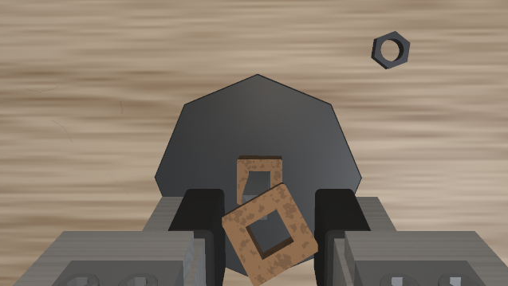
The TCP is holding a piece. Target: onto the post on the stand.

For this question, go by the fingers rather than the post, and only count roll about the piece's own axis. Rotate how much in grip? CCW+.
-28.9°

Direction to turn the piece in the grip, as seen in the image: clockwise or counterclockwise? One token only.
clockwise

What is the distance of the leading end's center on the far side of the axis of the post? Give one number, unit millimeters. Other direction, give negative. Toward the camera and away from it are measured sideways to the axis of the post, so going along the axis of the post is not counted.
-2.1

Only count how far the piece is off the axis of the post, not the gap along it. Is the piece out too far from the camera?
No

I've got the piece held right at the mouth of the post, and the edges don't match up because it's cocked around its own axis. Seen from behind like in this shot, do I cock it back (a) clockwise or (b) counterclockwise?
a

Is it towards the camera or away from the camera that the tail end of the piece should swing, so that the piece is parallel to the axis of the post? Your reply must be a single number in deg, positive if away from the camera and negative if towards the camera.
10.6

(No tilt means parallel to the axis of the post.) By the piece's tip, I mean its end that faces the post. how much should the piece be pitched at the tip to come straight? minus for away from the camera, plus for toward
+10.6°

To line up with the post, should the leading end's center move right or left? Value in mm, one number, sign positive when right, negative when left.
-4.7

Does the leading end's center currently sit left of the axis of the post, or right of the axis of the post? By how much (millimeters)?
4.7 mm right
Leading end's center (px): (269, 228)
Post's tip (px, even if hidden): (254, 209)
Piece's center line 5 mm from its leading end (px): (269, 232)
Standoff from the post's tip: 21.4 mm
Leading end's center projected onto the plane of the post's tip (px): (271, 204)
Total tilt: 10.6 degrees
